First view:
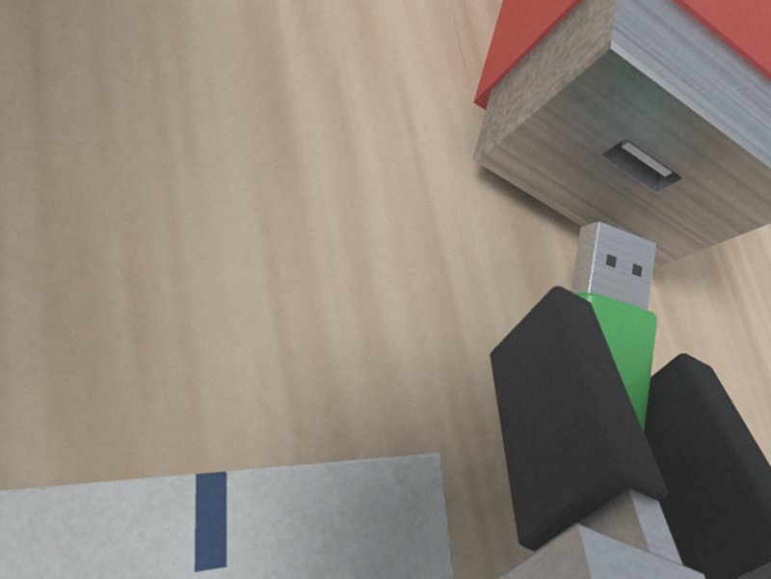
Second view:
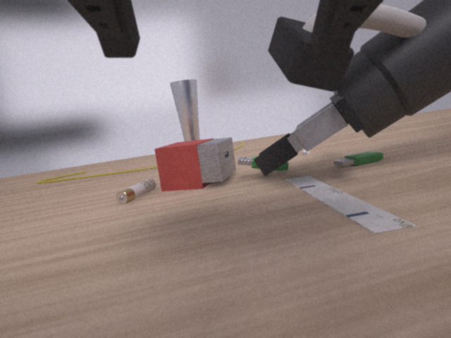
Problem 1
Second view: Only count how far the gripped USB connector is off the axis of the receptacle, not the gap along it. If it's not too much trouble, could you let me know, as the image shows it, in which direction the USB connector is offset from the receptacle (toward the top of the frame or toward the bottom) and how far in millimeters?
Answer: Toward the bottom of the frame, 6.0 mm
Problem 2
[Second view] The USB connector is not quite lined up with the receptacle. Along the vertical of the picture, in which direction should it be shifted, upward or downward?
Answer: Upward
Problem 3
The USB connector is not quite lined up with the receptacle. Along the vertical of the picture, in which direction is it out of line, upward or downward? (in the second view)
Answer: Downward
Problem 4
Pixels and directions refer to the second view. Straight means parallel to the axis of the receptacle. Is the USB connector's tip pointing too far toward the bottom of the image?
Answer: No
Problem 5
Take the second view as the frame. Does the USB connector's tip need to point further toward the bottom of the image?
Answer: Yes
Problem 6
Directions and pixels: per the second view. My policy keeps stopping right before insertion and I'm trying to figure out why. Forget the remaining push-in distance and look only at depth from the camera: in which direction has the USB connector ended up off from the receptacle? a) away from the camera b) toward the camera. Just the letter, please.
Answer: a
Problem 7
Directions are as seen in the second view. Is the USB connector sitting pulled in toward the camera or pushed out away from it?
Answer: Pushed out away from the camera, 3.8 mm.
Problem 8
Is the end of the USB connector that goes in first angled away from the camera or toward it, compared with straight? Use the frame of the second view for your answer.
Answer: toward
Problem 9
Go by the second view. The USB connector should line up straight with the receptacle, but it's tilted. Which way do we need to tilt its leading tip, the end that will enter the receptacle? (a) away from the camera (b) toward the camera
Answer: a
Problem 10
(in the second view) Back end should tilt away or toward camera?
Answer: toward
